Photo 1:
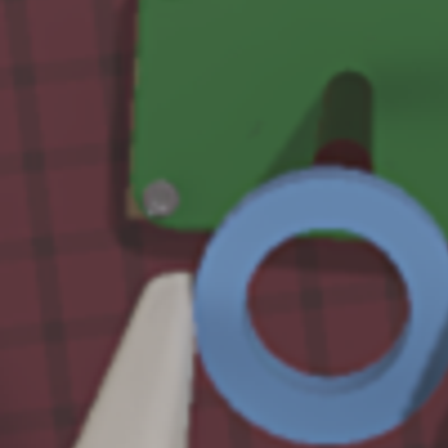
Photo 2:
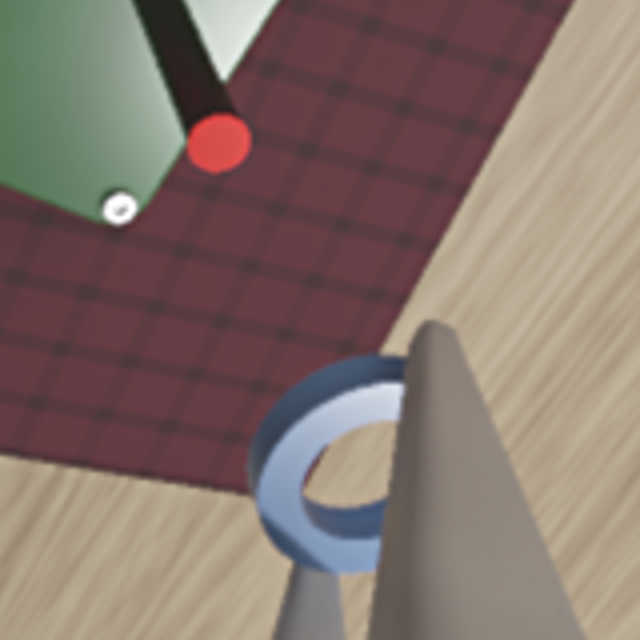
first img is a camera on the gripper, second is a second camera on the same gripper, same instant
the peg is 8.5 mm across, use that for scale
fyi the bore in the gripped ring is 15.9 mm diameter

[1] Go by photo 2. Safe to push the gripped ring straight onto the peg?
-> Yes. It's lined up and straight, so guide it straight on.

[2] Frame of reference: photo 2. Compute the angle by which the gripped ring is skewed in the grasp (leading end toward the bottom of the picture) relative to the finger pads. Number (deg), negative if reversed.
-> 0
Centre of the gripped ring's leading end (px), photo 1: (328, 296)
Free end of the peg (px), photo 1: (342, 170)
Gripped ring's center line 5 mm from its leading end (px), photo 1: (327, 310)
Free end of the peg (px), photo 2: (218, 143)
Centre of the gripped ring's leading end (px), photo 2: (360, 448)
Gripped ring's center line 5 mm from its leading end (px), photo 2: (373, 479)
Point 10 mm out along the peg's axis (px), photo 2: (233, 178)
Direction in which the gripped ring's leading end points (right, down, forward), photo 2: [-0.29, -0.45, 0.85]
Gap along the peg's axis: 67.8 mm
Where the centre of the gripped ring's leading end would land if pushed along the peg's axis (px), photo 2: (229, 145)
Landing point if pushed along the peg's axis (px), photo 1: (340, 158)
